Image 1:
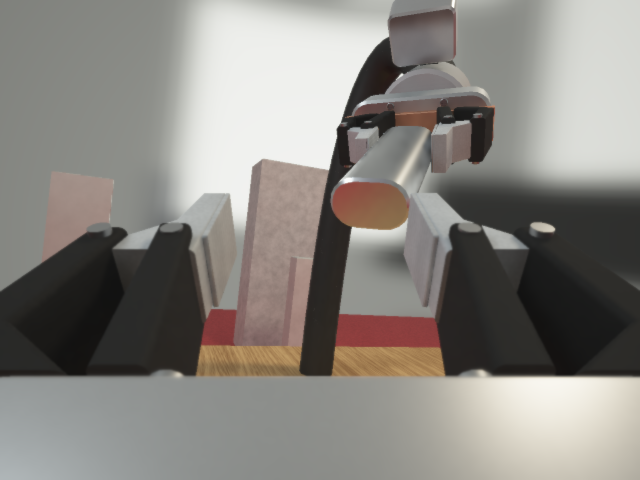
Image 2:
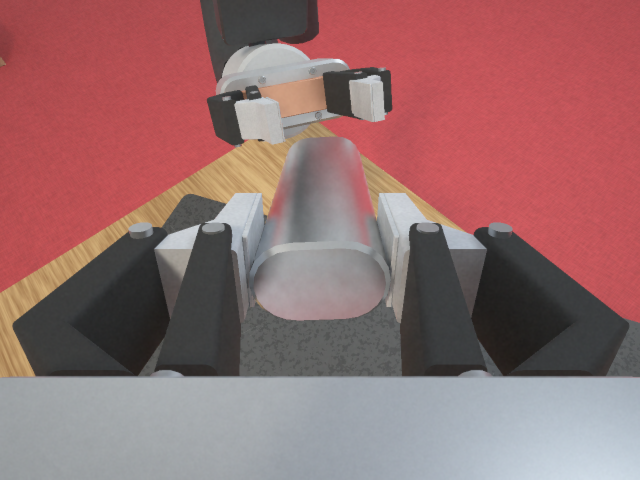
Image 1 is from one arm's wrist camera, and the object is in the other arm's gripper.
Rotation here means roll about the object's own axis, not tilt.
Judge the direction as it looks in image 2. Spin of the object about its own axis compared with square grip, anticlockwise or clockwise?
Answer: Anticlockwise
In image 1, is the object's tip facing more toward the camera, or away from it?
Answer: Toward
